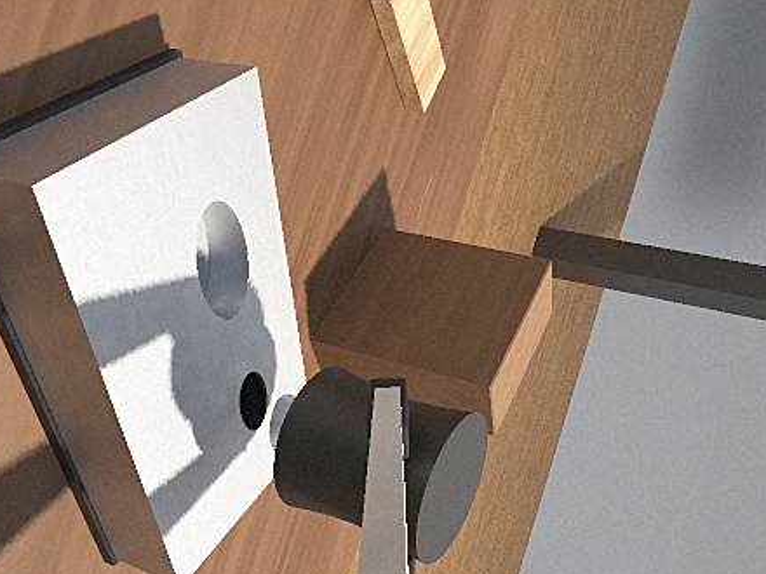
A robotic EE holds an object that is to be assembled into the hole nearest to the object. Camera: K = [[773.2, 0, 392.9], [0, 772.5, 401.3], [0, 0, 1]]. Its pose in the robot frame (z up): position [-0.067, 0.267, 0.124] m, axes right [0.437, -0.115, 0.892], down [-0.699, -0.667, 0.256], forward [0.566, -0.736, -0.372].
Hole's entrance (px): [253, 401]
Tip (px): [281, 423]
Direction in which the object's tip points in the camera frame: [-0.86, -0.29, 0.41]
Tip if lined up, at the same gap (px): [291, 413]
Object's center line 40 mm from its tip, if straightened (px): [436, 472]
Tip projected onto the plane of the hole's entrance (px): [243, 411]
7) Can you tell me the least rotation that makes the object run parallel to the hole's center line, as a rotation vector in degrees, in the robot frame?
[0, 3, 0]
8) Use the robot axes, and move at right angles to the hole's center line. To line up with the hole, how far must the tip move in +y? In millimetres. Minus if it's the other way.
-0.7
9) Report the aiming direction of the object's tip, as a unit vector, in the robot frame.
[0.06, -0.01, -1.00]
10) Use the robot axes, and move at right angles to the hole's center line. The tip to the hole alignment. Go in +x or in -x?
+x
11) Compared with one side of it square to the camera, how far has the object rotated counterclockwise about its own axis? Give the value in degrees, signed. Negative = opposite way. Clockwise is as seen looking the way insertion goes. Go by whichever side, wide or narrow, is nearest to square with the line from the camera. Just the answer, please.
34
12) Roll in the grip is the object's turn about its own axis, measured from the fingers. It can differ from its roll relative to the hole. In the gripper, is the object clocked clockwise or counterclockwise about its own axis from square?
Clockwise
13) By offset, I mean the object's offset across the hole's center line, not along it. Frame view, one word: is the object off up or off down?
down
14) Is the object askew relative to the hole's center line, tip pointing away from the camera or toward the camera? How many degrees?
Away, 2 degrees
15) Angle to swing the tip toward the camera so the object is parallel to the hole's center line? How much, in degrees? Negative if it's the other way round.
2
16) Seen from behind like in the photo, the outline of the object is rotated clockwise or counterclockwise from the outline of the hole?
clockwise
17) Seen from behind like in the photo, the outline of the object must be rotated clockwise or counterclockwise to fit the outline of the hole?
counterclockwise
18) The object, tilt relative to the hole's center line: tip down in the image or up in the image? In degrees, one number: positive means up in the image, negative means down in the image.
3
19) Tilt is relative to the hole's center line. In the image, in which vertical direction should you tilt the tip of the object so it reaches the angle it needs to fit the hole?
Down
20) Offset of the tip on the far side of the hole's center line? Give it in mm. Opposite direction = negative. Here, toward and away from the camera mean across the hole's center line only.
-2.9
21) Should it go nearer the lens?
No
